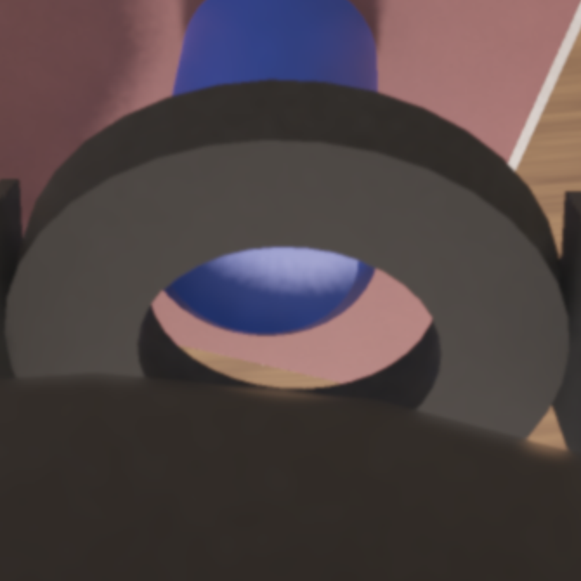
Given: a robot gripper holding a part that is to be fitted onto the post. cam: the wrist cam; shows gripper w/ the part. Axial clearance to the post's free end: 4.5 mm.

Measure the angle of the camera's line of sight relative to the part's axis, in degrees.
45°
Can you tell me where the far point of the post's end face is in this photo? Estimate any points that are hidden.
(255, 333)
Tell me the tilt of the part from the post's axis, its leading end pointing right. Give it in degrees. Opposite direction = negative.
0
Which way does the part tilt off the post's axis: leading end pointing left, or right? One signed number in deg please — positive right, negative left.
0
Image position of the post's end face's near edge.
(266, 179)
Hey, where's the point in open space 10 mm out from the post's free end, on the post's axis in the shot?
(253, 329)
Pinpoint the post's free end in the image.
(260, 259)
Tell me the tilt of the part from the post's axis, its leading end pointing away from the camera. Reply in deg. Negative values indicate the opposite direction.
-7
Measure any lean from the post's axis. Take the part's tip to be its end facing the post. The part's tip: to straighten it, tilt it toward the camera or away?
Away, by 7°.
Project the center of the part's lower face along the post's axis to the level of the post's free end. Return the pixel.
(295, 262)
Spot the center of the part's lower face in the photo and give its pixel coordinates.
(293, 292)
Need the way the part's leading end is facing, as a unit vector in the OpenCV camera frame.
[-0.02, -0.69, 0.72]
